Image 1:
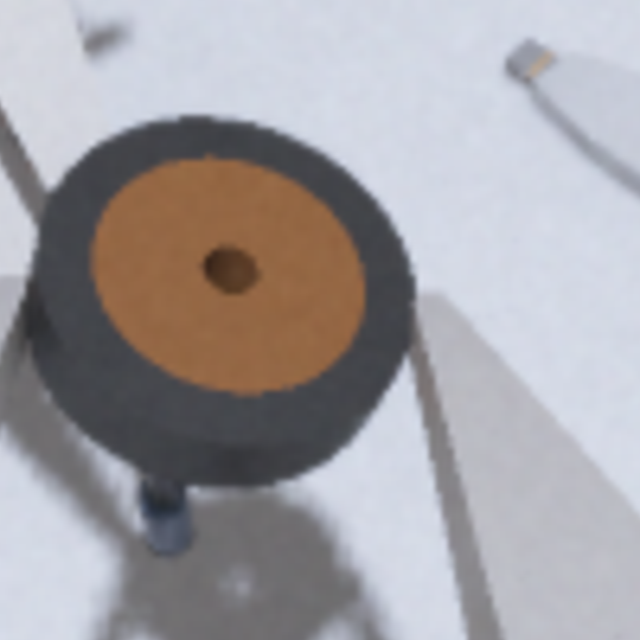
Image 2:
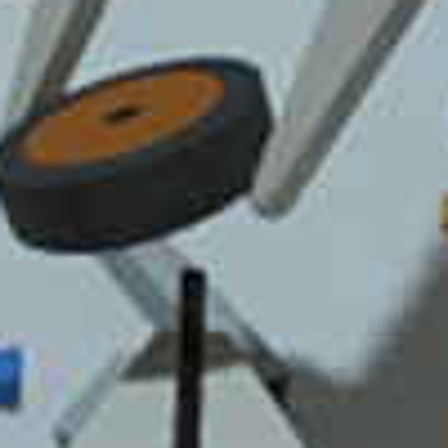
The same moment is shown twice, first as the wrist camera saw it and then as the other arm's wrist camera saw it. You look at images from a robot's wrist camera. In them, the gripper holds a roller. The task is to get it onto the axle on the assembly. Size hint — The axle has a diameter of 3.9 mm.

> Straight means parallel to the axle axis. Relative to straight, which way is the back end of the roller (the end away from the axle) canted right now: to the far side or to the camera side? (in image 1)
Far side

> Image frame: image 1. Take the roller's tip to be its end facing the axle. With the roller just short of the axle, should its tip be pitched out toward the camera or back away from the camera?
Back away from the camera

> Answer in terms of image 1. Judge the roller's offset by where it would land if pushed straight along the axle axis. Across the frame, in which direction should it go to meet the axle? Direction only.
left

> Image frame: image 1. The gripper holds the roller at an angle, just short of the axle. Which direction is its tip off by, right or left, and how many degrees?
Left, 14 degrees

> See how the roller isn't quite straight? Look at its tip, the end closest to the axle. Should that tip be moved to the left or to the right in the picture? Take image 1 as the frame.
Right
